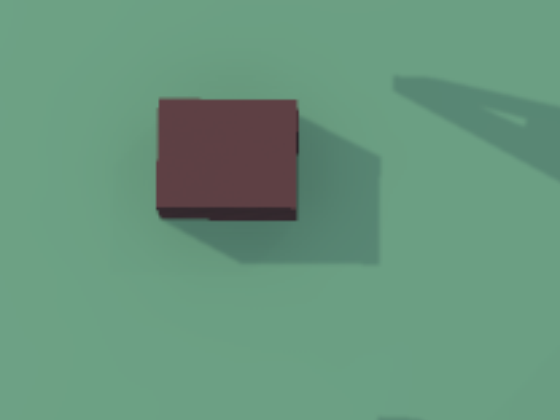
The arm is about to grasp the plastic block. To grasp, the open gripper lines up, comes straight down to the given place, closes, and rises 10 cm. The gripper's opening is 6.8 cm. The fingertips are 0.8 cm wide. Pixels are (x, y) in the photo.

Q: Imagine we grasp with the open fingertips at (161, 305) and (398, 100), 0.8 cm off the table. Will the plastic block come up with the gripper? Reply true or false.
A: false
